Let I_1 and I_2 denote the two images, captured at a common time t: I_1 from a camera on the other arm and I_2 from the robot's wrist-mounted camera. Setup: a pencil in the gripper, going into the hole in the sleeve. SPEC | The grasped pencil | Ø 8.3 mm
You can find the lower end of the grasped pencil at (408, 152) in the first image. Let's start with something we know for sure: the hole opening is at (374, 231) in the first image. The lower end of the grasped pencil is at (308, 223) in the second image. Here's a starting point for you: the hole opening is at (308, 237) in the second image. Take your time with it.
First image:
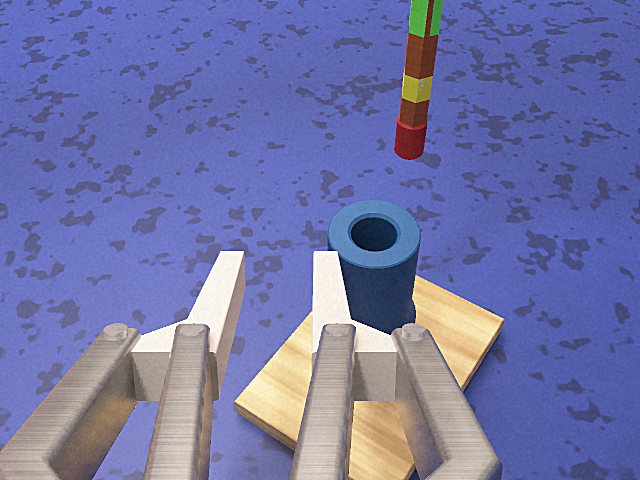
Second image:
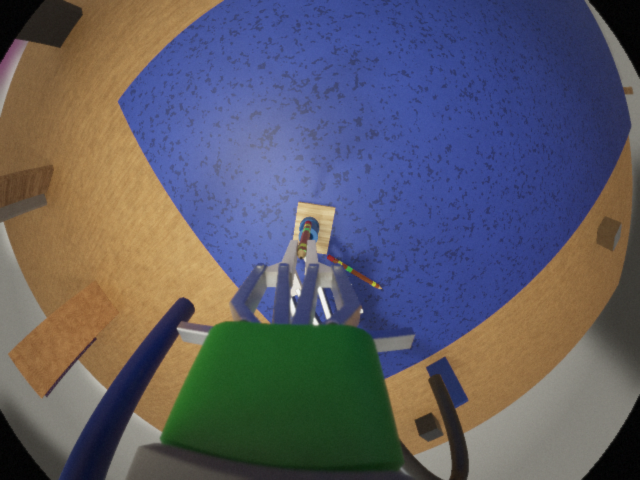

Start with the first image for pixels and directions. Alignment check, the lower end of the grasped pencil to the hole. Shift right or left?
left

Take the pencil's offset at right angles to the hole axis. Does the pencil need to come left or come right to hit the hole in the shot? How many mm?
Left, 7.6 mm

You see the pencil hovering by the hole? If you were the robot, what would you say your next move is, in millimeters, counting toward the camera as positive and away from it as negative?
+20.6 mm

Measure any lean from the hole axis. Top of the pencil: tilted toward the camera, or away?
Away

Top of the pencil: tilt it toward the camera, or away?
Toward
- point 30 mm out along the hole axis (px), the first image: (379, 149)
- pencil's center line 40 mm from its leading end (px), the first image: (424, 22)
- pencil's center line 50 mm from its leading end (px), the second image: (306, 234)
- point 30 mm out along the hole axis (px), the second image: (307, 245)
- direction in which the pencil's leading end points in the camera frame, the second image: [0.01, -0.26, 0.96]
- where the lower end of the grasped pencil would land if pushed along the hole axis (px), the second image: (308, 221)
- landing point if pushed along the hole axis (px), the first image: (405, 183)

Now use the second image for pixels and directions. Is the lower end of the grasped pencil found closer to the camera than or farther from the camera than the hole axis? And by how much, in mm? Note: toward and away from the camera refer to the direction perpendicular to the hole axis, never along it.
closer, 21.8 mm

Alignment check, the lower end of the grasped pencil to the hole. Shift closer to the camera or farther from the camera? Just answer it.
farther

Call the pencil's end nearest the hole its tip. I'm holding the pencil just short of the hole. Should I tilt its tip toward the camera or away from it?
Toward the camera.
